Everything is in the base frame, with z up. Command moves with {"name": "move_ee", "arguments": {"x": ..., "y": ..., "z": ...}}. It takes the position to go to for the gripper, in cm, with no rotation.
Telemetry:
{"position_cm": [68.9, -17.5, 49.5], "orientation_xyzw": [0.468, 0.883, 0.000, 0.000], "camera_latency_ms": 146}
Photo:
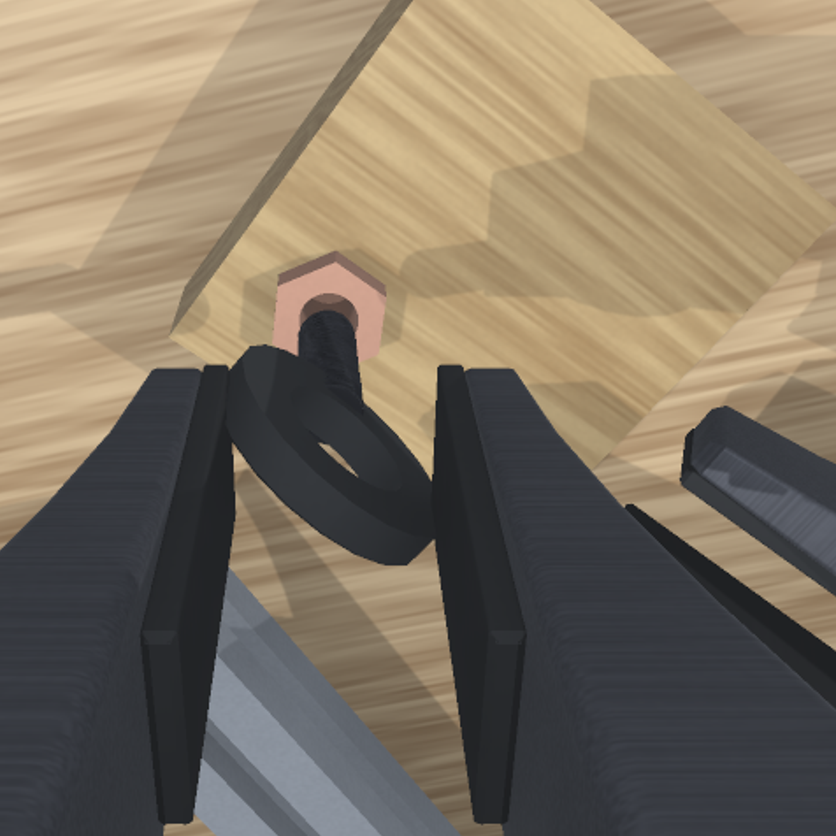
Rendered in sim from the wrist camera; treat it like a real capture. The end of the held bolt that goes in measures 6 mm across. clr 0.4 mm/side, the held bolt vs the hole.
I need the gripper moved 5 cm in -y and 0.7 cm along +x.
{"name": "move_ee", "arguments": {"x": 69.6, "y": -22.5, "z": 49.5}}
